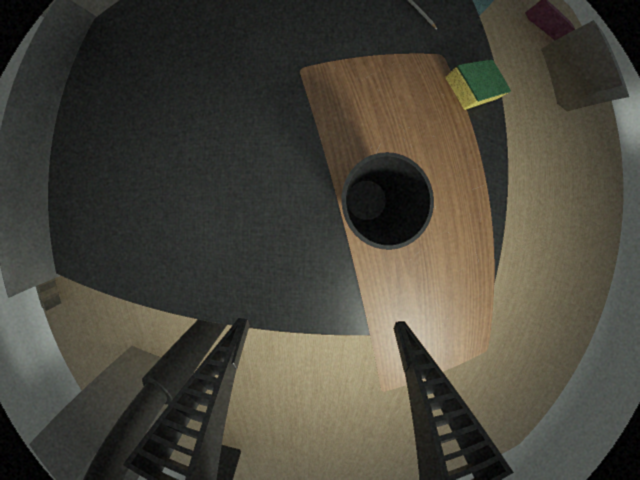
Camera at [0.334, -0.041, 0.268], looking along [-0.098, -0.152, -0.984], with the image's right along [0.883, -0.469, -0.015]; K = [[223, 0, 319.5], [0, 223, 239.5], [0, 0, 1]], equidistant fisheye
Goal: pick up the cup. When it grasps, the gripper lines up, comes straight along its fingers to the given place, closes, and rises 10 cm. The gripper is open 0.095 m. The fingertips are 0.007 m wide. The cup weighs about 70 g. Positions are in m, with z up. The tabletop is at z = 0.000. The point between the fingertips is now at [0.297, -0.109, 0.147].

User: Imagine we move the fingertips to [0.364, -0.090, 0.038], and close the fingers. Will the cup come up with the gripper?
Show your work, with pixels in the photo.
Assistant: Open fingertips: [325, 227] and [411, 229]
Their height above the table: 0.038 m
Way in: clear.
The fingers overlap it by 0.022 m from their tips.
They only catch its edge, so the first finger pushes it aside.
Answer: No.

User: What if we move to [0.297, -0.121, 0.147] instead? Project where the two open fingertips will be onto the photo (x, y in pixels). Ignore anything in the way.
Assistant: [258, 336] and [399, 337]

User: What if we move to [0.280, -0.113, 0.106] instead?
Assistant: [250, 307] and [364, 311]
